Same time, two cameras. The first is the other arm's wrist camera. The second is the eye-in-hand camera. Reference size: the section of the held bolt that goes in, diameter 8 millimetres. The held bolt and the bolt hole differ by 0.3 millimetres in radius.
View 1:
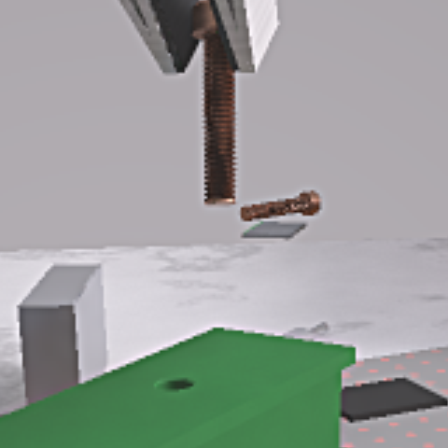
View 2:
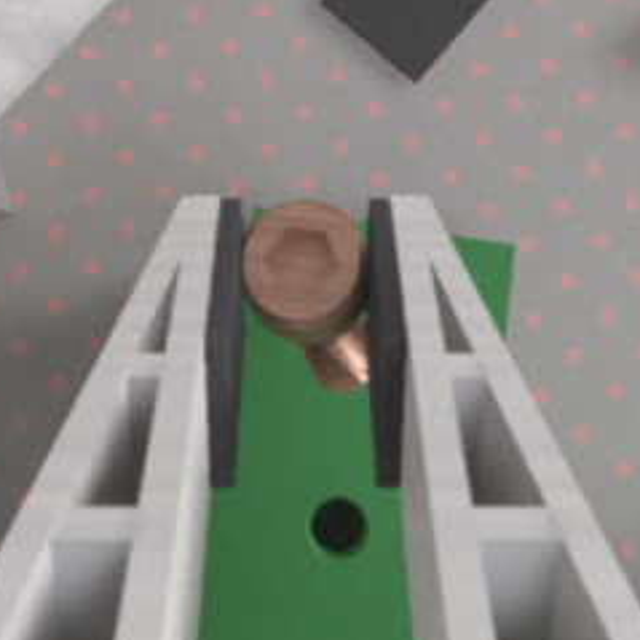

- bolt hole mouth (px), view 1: (174, 383)
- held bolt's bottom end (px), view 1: (220, 204)
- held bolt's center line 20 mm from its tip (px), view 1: (219, 117)
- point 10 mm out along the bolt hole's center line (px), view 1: (172, 342)
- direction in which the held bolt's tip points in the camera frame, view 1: [0.02, 0.99, 0.11]
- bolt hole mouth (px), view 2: (337, 528)
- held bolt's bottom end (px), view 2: (342, 362)
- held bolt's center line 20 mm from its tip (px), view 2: (327, 325)
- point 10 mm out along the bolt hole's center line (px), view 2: (339, 542)
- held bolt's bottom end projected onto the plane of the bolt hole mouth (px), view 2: (335, 345)
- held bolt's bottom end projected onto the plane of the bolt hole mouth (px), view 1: (224, 352)
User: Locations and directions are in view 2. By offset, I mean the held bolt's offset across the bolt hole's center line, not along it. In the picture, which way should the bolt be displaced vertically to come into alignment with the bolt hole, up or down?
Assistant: Down
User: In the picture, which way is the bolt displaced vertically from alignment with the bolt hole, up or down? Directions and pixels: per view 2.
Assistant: Up
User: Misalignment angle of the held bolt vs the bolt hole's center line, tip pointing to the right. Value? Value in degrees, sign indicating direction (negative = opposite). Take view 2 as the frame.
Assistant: 6
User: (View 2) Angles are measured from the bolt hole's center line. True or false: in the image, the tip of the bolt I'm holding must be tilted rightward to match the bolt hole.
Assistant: False
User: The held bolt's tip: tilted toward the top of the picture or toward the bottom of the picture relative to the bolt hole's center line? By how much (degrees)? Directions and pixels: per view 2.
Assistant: down, 15°
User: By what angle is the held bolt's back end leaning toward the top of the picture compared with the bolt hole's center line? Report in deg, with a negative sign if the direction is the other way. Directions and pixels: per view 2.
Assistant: 15
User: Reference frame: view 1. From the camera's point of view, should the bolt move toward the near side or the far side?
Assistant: Toward the near side.
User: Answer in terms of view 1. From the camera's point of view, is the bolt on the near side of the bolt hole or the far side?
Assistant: The far side.
